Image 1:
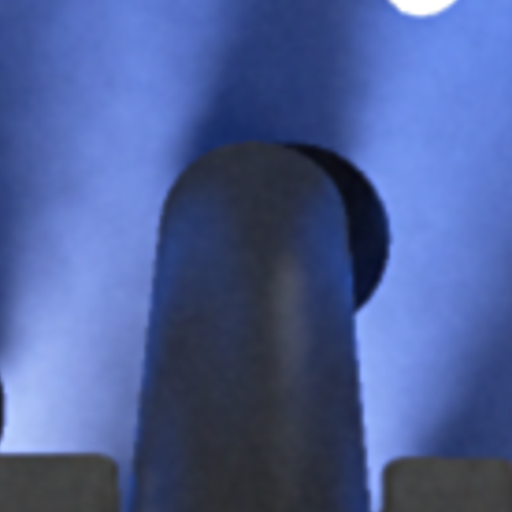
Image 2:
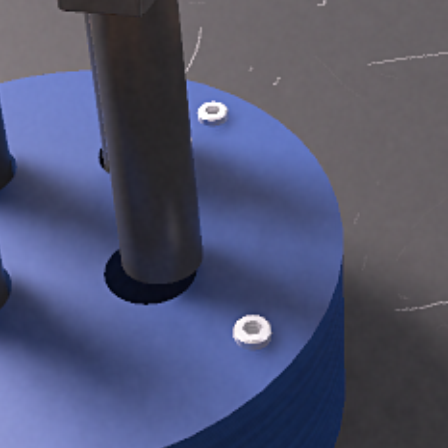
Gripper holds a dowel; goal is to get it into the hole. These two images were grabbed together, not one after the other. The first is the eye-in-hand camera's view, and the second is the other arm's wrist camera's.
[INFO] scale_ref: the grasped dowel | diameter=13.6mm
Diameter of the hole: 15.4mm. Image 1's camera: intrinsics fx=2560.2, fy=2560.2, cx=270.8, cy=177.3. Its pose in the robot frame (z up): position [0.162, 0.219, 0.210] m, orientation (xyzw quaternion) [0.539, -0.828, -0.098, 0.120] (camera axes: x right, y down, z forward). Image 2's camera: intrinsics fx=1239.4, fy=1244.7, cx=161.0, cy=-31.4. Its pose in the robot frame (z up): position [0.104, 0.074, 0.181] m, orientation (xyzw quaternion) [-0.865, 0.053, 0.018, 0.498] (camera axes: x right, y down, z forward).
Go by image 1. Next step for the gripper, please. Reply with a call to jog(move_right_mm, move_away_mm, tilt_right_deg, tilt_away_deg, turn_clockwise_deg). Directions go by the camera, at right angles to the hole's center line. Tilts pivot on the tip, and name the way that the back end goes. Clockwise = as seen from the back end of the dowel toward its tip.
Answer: jog(2.0, 1.9, 6, -1, 0)
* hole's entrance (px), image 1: (285, 243)
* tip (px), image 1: (253, 230)
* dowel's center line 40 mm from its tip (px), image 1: (250, 477)
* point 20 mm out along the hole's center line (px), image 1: (315, 341)
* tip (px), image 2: (162, 257)
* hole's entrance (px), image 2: (150, 270)
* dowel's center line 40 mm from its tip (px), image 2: (137, 44)
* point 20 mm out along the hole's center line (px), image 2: (139, 175)
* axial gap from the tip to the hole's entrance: 0.8 mm
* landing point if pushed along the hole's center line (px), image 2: (162, 261)
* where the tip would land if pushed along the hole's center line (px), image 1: (252, 227)
